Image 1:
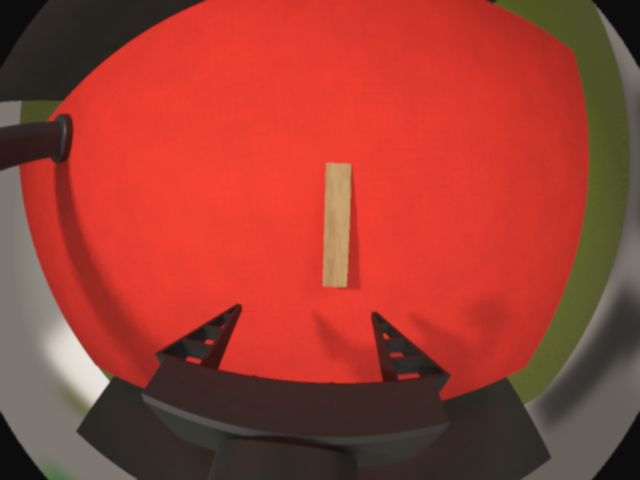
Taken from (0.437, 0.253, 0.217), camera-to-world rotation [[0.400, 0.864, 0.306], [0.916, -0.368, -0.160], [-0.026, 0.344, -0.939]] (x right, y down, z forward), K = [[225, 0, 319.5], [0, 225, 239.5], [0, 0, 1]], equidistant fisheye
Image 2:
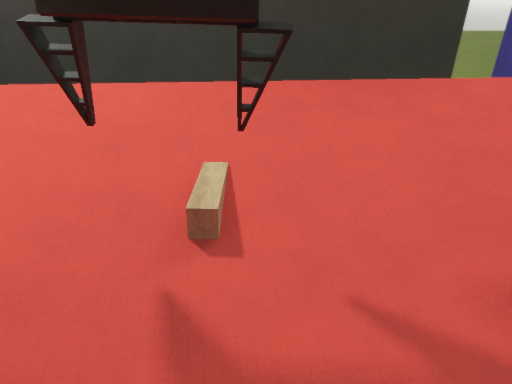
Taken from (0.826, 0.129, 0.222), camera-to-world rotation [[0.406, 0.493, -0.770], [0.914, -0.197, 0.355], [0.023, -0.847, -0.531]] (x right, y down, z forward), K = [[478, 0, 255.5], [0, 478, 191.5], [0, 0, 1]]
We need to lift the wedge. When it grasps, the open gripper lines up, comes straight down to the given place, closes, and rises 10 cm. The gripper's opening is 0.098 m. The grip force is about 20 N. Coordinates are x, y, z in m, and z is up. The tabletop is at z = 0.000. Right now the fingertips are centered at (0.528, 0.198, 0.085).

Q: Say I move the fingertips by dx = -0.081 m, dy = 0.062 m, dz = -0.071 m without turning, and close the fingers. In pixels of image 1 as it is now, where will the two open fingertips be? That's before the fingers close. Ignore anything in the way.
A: (281, 166) and (390, 172)

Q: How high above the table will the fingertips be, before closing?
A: 0.015 m

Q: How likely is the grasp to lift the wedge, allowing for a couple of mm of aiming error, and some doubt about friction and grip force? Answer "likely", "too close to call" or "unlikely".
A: unlikely

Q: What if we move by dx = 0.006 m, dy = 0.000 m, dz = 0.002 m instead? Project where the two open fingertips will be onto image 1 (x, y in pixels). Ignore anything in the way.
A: (245, 314) and (373, 321)

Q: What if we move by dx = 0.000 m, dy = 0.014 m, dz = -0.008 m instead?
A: (258, 296) and (385, 302)
